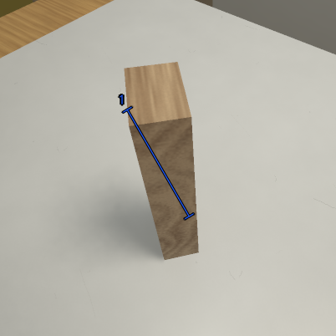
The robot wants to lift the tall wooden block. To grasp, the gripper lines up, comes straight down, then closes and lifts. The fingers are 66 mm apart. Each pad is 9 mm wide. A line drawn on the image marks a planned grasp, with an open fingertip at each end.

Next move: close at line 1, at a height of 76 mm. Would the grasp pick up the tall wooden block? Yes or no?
Yes
